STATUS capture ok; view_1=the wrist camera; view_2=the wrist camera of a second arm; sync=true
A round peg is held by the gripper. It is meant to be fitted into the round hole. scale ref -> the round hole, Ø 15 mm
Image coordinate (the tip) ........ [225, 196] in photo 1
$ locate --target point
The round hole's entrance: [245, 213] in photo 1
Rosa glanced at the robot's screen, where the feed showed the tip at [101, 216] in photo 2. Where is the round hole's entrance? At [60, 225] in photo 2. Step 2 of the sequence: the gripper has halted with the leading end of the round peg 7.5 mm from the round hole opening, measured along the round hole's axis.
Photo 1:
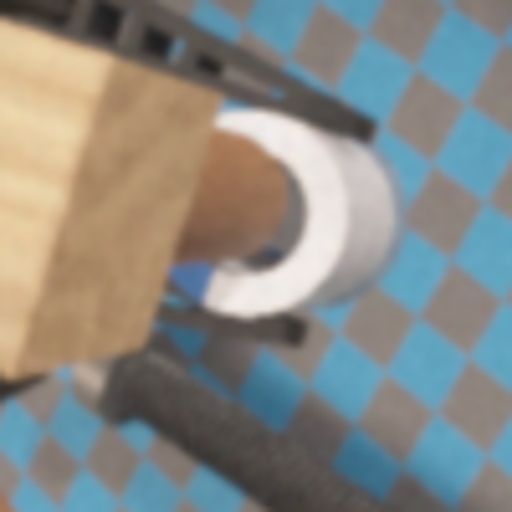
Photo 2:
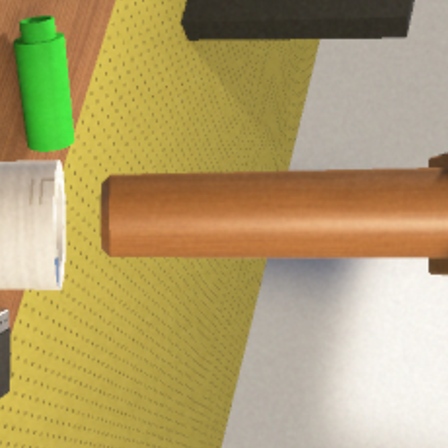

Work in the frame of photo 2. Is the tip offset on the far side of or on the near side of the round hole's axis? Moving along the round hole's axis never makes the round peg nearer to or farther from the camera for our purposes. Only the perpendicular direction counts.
near side
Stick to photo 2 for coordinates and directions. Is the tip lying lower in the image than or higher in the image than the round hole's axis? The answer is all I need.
higher
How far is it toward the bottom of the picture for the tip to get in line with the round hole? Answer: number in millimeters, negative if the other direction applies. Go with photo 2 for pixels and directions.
1.6
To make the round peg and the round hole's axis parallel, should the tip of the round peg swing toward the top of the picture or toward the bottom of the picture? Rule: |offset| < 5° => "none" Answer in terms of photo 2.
none
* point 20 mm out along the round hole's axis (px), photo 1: [205, 211]
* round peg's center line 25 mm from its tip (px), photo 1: [168, 191]
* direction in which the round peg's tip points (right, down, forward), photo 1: [0.28, -0.04, 0.96]
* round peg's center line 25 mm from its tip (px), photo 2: [248, 214]
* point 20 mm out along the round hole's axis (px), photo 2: [172, 224]
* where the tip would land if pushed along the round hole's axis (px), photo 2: [59, 216]
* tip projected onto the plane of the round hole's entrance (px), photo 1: [239, 197]
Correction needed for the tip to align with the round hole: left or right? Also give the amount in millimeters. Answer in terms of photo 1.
0.7 mm right
